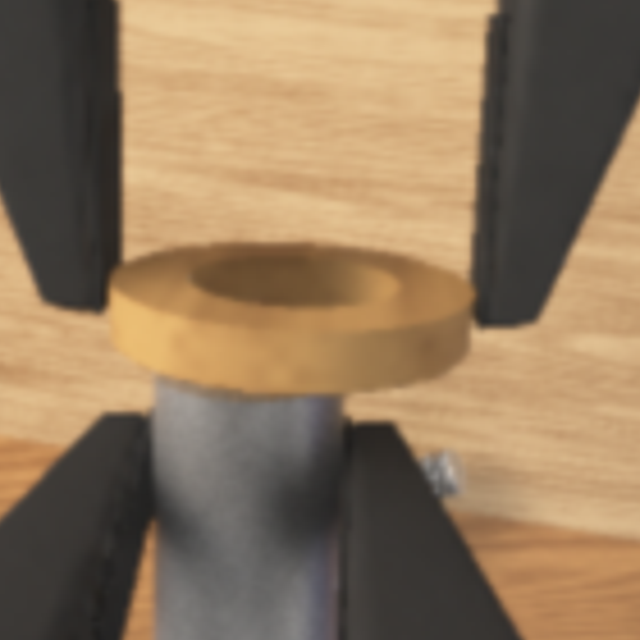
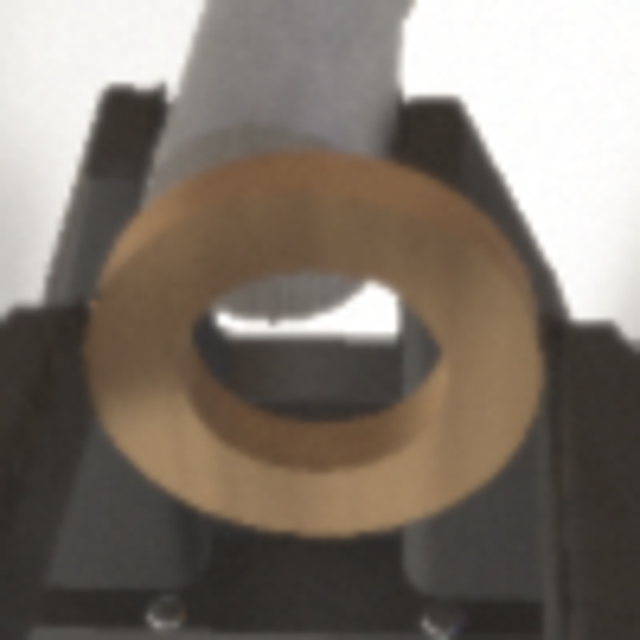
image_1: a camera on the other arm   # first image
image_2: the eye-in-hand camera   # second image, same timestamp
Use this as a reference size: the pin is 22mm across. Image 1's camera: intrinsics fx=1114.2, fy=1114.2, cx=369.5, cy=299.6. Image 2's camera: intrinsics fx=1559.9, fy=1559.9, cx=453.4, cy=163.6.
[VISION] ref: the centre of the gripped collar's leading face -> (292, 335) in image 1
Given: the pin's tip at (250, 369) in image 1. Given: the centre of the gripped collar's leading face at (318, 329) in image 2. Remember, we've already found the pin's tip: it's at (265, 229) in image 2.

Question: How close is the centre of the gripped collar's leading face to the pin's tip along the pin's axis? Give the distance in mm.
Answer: 6.0 mm

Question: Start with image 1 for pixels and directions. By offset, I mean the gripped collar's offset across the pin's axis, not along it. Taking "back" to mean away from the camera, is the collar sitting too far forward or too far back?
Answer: too far forward

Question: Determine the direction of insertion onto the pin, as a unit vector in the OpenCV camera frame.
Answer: [-0.04, 0.97, 0.25]

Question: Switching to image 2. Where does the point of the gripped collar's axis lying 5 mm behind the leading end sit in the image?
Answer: (314, 368)

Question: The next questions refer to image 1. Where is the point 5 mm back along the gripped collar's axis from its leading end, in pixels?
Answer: (294, 290)

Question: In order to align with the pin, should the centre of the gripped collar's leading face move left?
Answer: Yes

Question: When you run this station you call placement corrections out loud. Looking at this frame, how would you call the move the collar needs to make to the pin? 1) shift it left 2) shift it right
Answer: 1

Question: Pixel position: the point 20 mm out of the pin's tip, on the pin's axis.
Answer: (253, 195)

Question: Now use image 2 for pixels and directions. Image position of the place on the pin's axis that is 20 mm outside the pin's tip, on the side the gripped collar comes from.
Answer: (236, 382)

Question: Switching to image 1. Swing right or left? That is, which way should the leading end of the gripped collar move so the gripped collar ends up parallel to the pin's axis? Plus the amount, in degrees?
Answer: 1° right

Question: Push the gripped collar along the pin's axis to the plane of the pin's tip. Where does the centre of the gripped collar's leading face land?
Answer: (290, 388)

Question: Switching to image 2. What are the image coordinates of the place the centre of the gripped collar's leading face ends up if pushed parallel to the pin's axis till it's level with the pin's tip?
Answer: (324, 286)

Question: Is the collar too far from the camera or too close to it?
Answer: Too far from the camera, by 5.4 mm.

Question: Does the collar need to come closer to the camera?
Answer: Yes.
